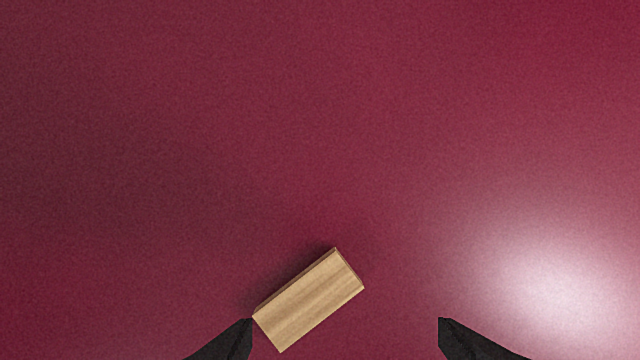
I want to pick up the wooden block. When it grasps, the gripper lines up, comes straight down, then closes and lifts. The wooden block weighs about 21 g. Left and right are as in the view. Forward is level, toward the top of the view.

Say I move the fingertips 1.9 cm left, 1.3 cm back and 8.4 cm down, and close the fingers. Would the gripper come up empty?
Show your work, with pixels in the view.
Open fingertips: (248, 297) and (367, 296)
Their height above the table: 1.3 cm
Way in: clear.
The fingers overlap it by 0.3 cm from their tips.
Width at the pads: 6.3 cm
Once gripped, the pads press on it about 15° from head-on.
Weight: about 21 g
Center of mass: (308, 298), 0.4 cm horizontally from the middle of where it's gripped
The pads can hold that.
Answer: No

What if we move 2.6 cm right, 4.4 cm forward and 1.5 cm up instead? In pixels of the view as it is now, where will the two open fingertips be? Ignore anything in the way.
(313, 236) and (519, 235)

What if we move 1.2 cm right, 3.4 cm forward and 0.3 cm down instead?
(282, 251) and (463, 250)

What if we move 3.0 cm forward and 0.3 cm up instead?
(251, 263) and (439, 263)

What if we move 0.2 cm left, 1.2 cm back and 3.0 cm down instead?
(259, 331) and (414, 330)
